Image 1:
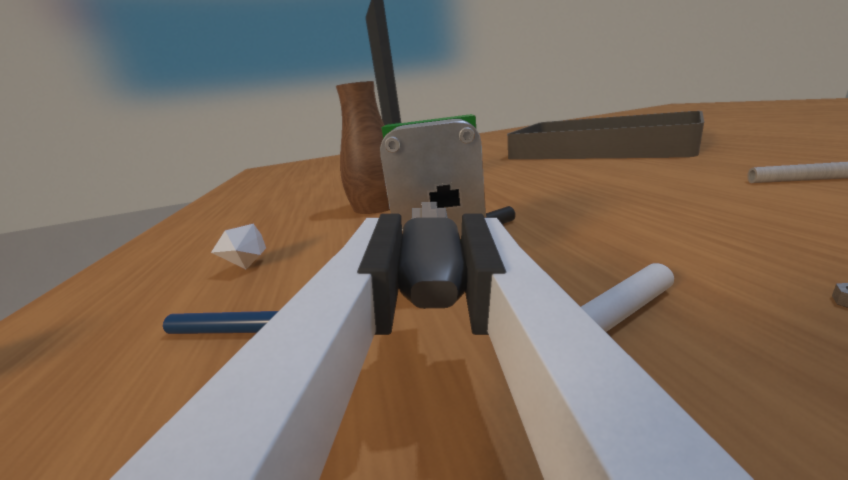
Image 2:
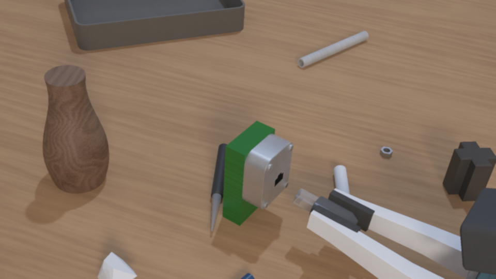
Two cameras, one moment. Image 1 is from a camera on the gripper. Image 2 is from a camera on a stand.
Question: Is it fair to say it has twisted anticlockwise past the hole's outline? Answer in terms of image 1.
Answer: No
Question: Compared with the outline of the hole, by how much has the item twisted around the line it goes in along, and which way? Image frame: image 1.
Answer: Clockwise, 7°.
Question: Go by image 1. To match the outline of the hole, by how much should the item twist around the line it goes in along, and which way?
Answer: Anticlockwise, 7°.
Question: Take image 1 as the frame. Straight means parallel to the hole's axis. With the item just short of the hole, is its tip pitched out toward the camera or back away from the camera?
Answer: Out toward the camera
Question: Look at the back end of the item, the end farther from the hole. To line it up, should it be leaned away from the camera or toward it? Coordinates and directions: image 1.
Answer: Toward it
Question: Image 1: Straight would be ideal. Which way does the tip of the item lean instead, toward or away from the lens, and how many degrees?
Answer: Toward the lens, 5°
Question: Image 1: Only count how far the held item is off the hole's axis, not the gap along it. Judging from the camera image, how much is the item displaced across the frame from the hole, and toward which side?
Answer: 6.2 mm toward the left
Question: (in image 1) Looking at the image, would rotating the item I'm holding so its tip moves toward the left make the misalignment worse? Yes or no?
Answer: Yes
